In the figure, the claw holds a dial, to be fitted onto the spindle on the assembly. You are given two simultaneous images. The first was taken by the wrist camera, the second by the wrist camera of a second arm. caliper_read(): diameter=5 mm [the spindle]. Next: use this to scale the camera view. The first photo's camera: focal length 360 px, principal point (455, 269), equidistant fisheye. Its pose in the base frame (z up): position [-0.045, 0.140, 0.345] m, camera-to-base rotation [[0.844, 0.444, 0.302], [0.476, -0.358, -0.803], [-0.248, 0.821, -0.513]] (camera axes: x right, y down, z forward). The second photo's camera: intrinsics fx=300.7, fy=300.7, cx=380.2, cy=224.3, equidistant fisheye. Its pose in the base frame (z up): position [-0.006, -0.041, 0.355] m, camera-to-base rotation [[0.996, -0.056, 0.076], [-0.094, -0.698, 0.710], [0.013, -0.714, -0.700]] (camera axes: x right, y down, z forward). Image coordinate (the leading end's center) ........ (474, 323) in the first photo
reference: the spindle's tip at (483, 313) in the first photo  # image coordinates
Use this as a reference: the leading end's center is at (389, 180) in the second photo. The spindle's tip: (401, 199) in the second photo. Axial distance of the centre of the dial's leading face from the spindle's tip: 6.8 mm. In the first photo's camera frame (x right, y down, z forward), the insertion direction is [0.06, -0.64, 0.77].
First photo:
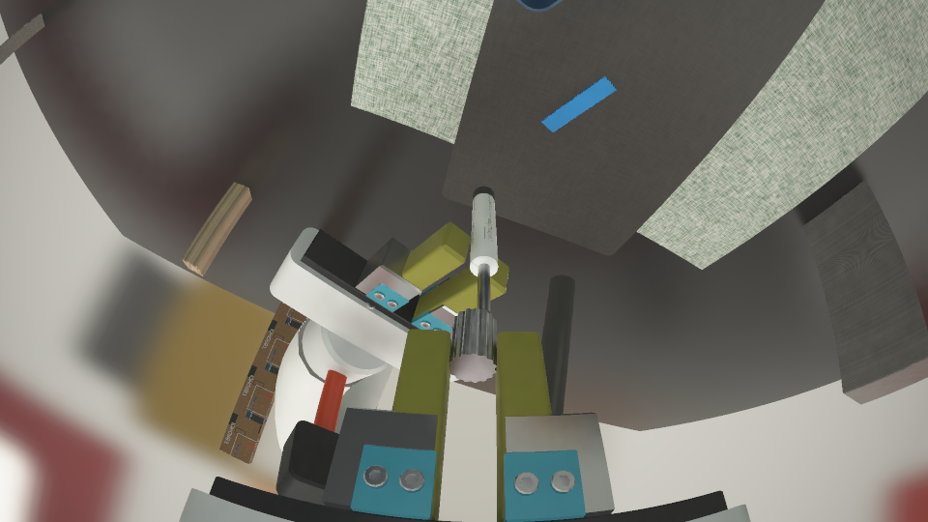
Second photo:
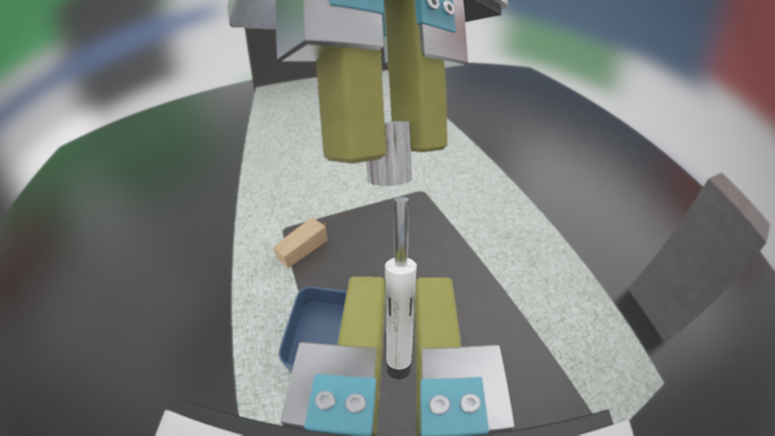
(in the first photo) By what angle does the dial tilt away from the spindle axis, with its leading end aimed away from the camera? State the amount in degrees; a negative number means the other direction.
2

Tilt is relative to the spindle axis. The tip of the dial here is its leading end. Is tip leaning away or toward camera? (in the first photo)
away

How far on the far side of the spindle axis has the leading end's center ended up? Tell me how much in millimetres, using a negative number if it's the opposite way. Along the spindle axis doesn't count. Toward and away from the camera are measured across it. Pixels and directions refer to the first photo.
-2.4

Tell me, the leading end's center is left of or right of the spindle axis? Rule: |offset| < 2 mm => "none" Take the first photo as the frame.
Left

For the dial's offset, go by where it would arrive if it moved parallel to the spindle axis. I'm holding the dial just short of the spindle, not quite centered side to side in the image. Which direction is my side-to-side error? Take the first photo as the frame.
Leftward.

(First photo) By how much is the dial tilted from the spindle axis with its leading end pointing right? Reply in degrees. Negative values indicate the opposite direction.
1
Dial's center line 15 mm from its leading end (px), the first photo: (473, 358)
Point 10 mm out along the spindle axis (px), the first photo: (483, 335)
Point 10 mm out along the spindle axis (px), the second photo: (401, 170)
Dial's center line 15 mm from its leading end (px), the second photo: (387, 135)
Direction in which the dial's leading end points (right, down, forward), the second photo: [0.06, 0.92, 0.38]
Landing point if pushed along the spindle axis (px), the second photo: (390, 199)
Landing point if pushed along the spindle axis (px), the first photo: (475, 309)

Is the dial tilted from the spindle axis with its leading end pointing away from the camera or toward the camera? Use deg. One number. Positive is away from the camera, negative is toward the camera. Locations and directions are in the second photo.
-1

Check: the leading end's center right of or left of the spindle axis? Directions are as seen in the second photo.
Left
